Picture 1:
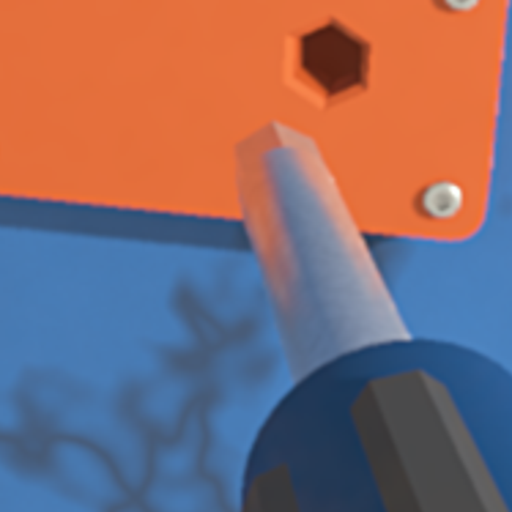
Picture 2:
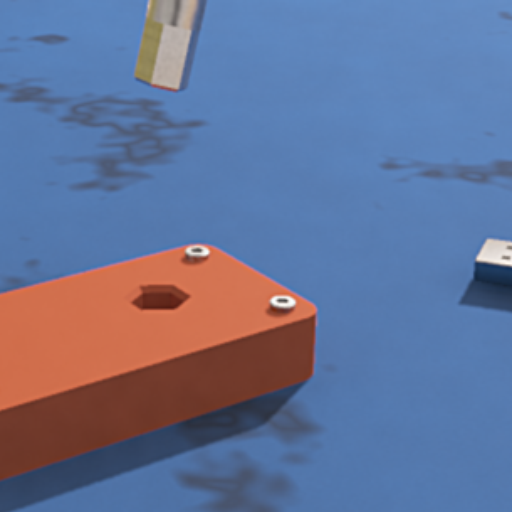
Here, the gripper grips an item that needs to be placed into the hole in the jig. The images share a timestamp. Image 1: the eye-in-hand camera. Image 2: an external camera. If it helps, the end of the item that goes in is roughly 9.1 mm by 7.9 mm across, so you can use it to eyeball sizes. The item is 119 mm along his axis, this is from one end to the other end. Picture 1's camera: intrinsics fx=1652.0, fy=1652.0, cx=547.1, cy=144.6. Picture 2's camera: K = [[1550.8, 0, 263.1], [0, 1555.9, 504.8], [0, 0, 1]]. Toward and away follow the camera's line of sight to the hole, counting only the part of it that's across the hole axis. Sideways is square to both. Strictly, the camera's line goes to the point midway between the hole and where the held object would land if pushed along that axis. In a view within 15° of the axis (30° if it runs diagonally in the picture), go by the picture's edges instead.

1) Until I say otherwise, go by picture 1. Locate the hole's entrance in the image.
(326, 63)
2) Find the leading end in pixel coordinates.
(273, 162)
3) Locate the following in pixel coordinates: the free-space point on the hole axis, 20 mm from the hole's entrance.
(302, 102)
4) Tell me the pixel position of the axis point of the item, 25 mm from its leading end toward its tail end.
(306, 244)
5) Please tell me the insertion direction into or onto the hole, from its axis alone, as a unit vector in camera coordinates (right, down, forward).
[0.01, -0.27, 0.96]
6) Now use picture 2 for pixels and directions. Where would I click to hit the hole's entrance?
(157, 297)
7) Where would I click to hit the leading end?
(159, 85)
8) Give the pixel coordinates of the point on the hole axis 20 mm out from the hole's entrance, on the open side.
(155, 189)
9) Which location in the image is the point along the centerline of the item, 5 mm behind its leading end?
(166, 54)
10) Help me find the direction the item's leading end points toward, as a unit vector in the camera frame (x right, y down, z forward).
[-0.24, 0.90, 0.37]
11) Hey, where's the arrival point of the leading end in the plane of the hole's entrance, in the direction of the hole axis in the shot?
(162, 300)
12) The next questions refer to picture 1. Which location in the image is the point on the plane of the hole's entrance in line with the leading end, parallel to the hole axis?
(325, 76)
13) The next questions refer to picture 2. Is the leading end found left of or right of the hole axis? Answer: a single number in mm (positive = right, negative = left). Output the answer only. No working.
1.0
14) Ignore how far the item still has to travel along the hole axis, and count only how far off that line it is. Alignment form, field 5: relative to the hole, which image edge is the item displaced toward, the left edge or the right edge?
Right edge
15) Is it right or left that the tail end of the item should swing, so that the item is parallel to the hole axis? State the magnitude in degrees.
left, 13°
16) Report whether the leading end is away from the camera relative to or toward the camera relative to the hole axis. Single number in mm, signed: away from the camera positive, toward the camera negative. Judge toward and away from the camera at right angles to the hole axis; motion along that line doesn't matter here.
-1.5
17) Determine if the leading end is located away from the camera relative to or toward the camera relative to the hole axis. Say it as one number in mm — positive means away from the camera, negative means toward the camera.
-1.5
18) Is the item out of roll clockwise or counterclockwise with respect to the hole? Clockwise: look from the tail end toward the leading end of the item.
counterclockwise
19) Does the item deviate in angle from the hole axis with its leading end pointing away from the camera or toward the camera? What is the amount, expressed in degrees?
toward, 9°
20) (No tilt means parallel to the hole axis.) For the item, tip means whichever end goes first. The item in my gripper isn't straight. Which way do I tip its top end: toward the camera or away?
Toward the camera.
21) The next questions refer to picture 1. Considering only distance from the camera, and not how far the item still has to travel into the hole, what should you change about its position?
Move it closer to the camera
